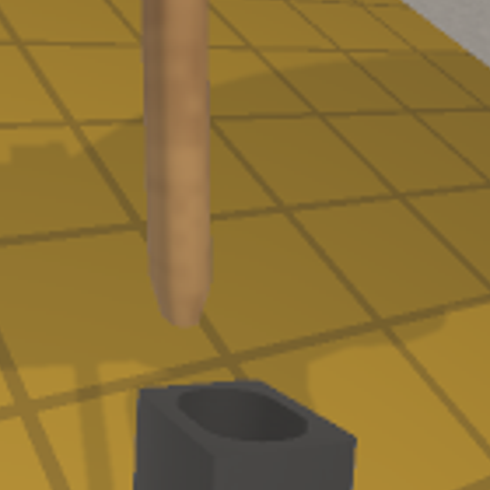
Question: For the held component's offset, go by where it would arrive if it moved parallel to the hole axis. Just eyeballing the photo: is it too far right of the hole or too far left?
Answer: It's too far left.
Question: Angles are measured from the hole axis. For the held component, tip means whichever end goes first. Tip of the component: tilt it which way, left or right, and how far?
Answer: 4° to the left
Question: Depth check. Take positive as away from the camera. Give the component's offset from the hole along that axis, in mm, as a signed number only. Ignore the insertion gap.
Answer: +4.1
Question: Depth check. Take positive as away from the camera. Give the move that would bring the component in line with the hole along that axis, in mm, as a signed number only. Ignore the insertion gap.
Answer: -4.1
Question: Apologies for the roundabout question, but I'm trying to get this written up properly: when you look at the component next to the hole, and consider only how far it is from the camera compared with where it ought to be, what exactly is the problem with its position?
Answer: It's too far from the camera
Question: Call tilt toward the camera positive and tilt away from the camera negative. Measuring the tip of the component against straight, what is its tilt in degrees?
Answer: -5°
